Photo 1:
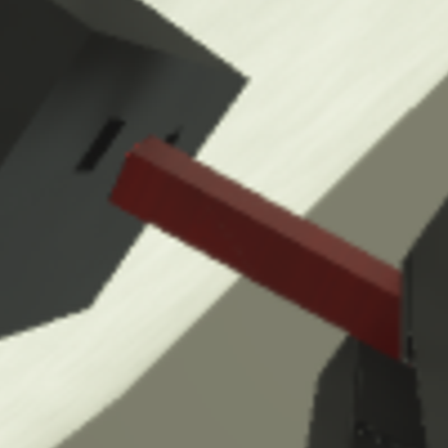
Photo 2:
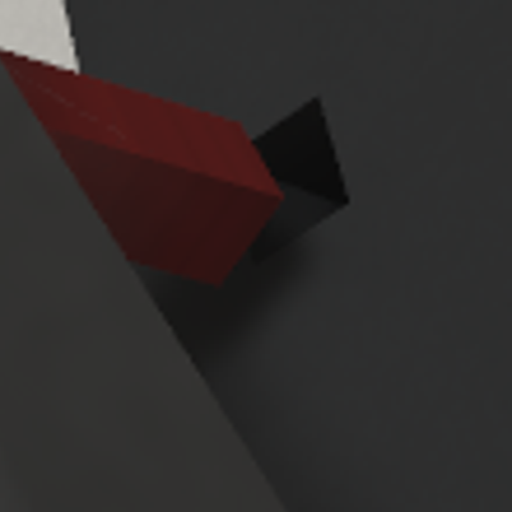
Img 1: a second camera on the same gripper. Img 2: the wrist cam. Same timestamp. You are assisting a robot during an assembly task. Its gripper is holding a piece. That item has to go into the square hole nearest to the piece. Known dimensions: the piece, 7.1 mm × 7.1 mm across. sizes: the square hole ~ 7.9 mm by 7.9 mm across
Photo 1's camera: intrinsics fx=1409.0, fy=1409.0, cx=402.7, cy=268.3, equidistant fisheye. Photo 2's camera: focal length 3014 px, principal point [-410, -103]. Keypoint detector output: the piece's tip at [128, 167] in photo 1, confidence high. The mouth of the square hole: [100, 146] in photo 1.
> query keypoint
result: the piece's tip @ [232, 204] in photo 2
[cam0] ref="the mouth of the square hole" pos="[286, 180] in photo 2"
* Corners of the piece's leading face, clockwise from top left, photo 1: [128, 150], [150, 134], [128, 183], [106, 201]
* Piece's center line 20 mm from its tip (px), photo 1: [275, 247]
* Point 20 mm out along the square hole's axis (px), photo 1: [230, 244]
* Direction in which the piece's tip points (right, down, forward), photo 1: [-0.88, -0.48, 0.00]
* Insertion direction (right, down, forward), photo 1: [-0.80, -0.59, 0.02]
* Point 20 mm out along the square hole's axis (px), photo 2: [48, 85]
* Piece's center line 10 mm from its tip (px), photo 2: [96, 164]
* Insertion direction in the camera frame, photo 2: [0.80, 0.32, 0.50]
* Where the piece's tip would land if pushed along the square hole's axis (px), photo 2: [291, 227]
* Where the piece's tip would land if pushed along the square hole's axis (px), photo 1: [95, 142]
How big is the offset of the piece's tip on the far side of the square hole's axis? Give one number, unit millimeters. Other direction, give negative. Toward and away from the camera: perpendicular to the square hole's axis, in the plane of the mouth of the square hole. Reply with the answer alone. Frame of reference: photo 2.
-1.9
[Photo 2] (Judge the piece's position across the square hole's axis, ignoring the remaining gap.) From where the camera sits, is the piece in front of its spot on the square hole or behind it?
in front
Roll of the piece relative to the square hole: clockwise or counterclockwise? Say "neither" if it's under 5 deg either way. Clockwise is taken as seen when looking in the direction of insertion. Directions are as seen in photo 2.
Counterclockwise
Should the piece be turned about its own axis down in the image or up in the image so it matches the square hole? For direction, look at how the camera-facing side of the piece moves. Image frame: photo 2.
Down
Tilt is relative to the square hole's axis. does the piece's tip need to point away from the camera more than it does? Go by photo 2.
yes
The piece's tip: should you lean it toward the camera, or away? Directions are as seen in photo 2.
away
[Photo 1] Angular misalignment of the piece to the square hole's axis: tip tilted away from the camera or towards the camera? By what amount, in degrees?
0.9 deg towards
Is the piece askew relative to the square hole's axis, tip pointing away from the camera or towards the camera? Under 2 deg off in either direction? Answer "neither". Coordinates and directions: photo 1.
neither
